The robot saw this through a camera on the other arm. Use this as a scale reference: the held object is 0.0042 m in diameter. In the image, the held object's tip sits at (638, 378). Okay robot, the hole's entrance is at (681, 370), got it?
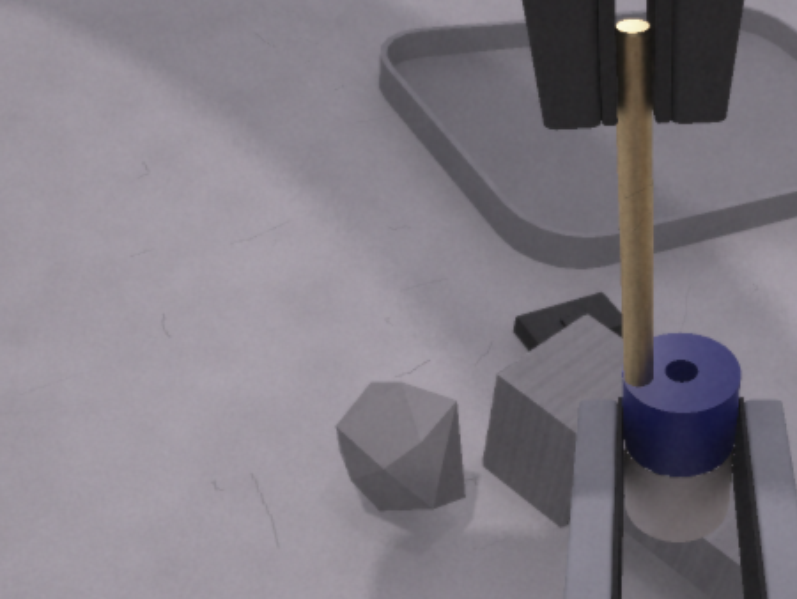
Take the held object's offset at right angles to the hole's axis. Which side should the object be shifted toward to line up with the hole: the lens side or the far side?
the far side

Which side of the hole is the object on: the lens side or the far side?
the lens side

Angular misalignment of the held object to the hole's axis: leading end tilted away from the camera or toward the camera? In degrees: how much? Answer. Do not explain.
toward, 0.7°

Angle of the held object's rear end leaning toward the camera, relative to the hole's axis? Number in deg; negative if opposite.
-0.7

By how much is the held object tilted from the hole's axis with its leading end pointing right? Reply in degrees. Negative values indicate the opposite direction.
0.5
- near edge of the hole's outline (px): (681, 382)
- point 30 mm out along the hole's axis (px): (688, 187)
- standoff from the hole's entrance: 0.2 mm
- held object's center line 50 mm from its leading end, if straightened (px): (636, 29)
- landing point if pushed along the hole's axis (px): (638, 379)
